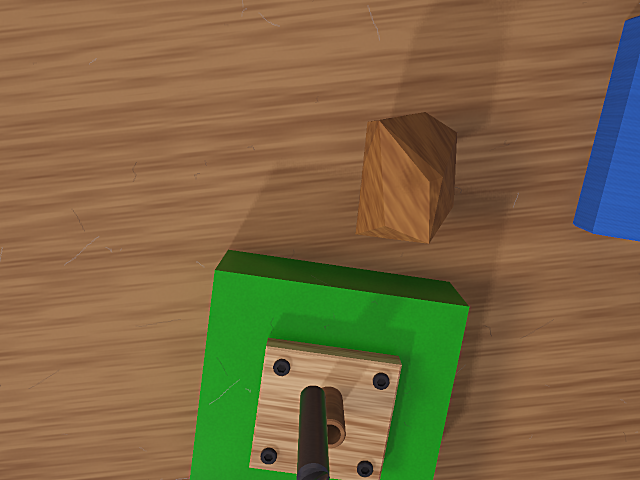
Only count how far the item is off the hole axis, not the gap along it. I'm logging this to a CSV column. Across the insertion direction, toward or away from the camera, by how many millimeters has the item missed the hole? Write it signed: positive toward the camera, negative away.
23
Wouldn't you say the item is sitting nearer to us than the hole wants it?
Yes
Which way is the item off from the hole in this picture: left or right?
left
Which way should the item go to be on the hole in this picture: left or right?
right
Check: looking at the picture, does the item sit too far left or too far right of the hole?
Too far left
